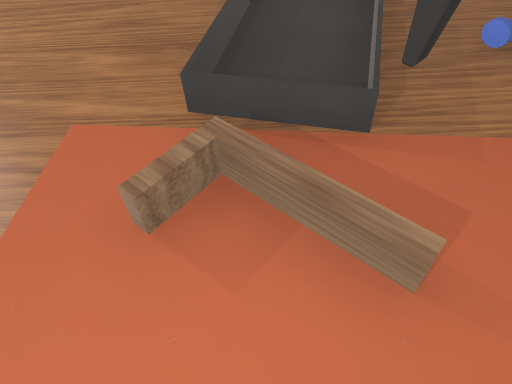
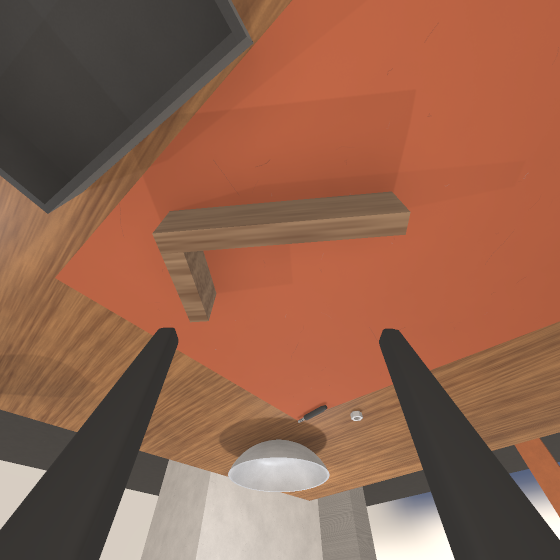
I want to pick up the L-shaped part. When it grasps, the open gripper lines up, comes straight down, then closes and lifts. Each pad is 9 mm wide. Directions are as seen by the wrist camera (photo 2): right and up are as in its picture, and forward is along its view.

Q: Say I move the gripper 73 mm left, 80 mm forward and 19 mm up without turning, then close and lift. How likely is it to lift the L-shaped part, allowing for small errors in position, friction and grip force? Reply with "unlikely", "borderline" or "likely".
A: unlikely

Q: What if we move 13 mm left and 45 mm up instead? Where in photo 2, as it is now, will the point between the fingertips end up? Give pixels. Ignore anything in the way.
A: (239, 203)

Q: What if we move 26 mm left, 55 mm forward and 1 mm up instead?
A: (231, 312)

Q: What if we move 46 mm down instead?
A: (278, 472)

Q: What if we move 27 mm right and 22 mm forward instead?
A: (343, 324)
